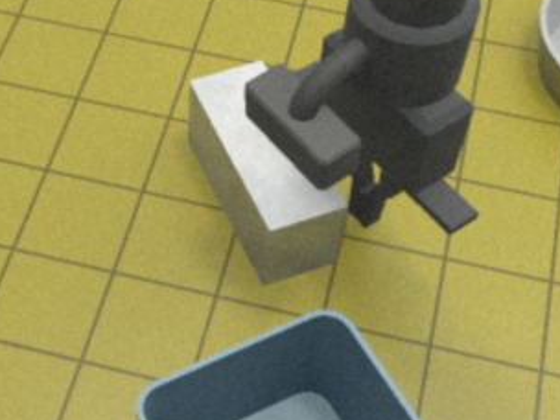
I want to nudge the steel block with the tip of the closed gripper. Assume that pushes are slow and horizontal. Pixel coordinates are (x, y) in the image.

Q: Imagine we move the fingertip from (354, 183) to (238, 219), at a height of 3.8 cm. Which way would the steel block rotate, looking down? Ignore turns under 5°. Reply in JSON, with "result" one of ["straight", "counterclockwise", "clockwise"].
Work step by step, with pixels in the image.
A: In the image, it goes mostly left.
The center of mass is at (262, 171). Projected to the push's height, it's at (263, 158).
The push's line passes below the center of mass.
Pushing left, below the center of mass, turns it clockwise.
Answer: {"result": "clockwise"}
